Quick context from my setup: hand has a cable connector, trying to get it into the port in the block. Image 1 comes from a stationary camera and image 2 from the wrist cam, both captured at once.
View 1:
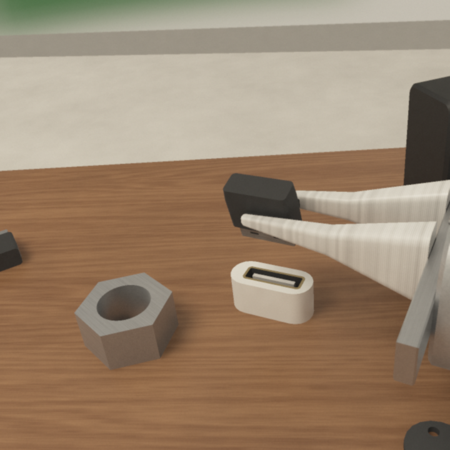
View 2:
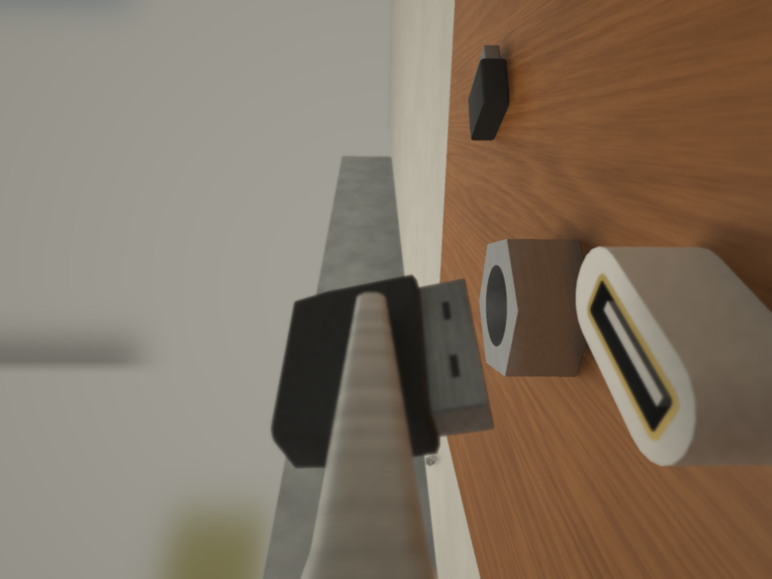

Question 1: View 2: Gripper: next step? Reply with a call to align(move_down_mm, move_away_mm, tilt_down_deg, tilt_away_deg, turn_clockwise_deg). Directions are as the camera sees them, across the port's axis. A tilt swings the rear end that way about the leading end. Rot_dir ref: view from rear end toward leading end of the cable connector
align(0.3, 0.1, -10, -13, -3)

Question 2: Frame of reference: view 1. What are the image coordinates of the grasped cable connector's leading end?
(270, 235)

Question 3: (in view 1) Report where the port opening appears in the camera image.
(273, 277)

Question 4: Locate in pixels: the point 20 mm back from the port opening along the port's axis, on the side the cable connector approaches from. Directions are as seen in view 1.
(271, 242)

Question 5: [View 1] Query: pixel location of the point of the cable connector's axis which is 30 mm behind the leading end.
(257, 186)

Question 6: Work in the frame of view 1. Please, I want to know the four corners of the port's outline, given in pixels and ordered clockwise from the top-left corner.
(250, 267), (303, 278), (297, 288), (244, 276)

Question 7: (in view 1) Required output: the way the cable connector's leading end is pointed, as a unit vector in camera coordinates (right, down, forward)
[0.24, 0.67, 0.70]

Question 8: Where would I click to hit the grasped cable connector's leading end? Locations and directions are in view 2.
(478, 346)

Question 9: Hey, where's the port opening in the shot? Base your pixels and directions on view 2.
(624, 348)

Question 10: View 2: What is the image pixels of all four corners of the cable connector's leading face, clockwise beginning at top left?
(464, 276), (470, 304), (495, 430), (489, 404)

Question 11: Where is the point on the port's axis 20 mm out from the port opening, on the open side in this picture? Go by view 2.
(498, 348)

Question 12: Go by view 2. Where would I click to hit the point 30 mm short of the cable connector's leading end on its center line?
(299, 377)

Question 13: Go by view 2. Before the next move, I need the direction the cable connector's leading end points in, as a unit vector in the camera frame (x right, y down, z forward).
[0.97, -0.19, -0.17]

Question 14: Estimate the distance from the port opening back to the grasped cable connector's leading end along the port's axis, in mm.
23 mm

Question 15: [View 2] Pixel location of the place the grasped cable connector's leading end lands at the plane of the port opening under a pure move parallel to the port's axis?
(625, 346)

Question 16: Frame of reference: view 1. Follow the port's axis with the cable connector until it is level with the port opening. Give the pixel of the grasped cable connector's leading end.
(273, 277)

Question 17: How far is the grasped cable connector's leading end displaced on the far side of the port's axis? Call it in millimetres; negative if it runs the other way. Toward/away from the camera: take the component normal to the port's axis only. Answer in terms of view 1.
0
